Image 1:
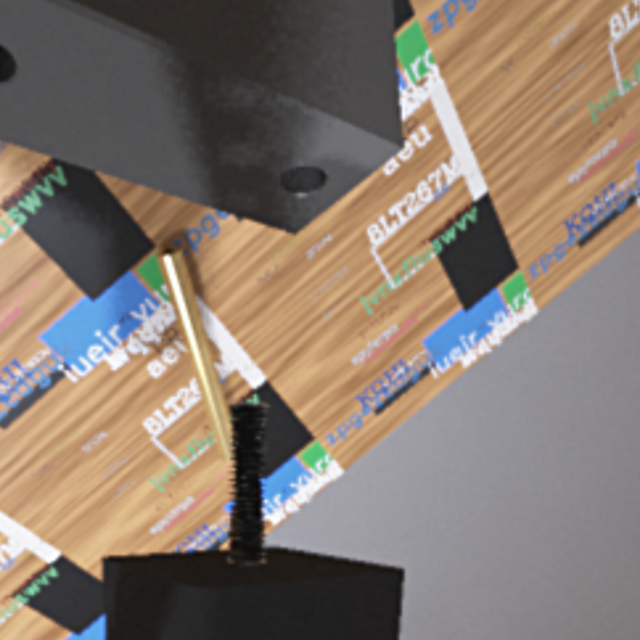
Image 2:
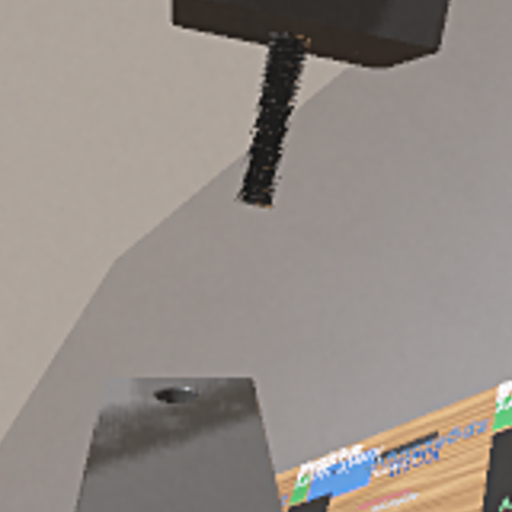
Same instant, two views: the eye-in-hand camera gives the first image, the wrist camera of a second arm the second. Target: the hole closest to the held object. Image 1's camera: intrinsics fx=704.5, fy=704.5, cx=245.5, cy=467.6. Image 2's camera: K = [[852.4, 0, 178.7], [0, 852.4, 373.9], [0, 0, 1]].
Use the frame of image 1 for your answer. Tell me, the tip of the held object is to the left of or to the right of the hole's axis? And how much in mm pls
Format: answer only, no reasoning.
Left, 9.3 mm

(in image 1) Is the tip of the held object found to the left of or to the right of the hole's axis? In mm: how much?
Left, 9.3 mm

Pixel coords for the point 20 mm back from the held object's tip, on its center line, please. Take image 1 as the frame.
(246, 539)

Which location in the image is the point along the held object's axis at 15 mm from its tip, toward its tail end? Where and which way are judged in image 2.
(277, 98)

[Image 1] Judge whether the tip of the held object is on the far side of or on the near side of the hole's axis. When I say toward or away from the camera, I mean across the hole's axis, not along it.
Far side

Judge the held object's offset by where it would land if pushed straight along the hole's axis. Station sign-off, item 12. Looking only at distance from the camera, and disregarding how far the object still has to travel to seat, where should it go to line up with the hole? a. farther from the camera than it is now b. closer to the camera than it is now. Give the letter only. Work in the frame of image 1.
b

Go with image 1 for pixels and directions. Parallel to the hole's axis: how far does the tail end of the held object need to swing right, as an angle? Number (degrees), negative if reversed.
3

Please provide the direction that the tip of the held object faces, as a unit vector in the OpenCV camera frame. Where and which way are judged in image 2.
[-0.19, 0.94, 0.27]

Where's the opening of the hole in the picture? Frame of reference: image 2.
(176, 394)

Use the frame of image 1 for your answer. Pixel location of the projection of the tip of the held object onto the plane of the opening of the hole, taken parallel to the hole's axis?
(242, 213)

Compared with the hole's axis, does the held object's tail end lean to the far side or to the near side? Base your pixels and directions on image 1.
Far side

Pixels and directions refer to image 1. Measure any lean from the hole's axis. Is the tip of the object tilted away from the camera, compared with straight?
No

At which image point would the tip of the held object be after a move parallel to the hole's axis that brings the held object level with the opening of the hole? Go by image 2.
(248, 402)

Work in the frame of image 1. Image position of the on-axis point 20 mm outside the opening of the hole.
(309, 309)

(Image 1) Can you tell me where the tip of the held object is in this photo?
(248, 404)

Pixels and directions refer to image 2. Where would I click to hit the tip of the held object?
(253, 204)

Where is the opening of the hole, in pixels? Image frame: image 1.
(303, 181)

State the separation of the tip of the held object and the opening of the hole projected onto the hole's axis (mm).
31.1 mm

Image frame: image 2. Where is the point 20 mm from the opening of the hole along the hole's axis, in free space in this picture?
(176, 273)

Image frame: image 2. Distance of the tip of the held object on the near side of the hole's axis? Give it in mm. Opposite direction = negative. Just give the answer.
2.9
